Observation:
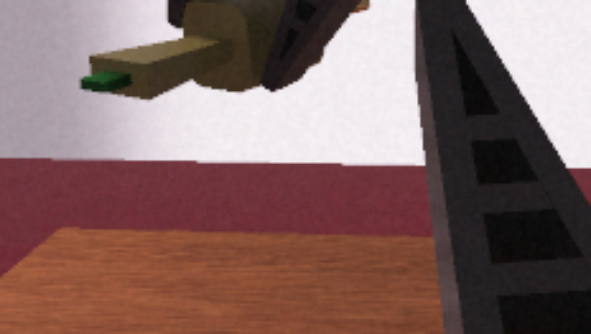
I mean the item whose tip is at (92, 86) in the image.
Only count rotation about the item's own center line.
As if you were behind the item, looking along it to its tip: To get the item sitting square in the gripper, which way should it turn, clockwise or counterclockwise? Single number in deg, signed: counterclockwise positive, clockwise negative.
28
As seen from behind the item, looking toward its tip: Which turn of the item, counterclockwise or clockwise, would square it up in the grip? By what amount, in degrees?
counterclockwise, 28°
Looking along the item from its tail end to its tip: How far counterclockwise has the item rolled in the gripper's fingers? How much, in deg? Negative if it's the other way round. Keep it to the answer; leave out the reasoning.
-28
